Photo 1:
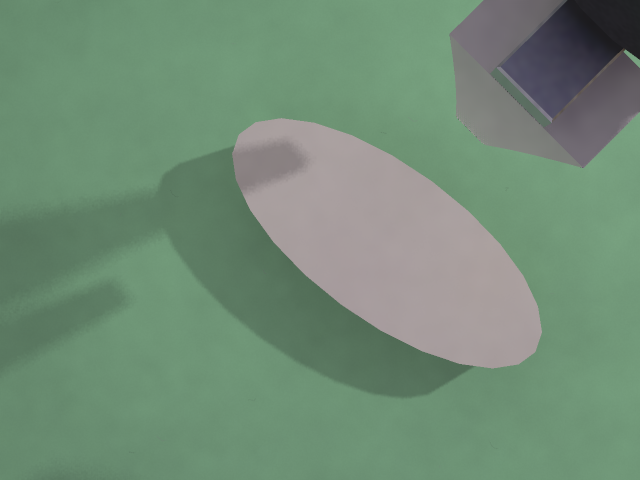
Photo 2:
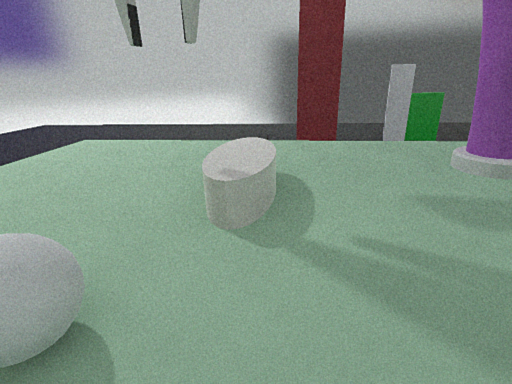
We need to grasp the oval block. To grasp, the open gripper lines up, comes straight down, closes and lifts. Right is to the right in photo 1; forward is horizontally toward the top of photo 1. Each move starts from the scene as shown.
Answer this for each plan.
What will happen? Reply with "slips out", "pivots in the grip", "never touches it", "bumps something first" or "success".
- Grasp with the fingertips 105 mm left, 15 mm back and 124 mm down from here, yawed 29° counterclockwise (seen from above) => slips out
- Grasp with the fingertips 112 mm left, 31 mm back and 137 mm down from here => bumps something first
